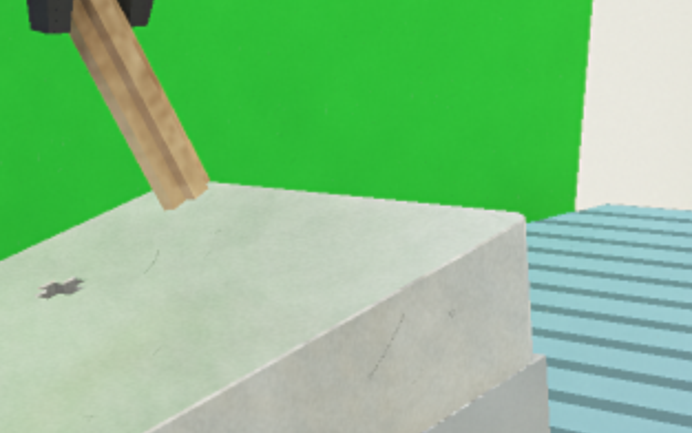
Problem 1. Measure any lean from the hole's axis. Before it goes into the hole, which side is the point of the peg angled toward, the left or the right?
It's angled toward the right.

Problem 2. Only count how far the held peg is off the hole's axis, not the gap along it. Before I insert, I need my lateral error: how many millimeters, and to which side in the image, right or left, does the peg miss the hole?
22 mm, right

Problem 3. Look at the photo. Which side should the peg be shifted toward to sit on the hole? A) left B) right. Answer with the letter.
A

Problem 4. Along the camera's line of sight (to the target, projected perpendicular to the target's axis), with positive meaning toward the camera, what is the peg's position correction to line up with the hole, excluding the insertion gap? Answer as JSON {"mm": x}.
{"mm": -6}

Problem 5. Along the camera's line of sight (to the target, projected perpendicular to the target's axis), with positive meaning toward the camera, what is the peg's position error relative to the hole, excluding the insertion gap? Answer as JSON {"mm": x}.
{"mm": 6}

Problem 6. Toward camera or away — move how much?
6 mm away from the camera.
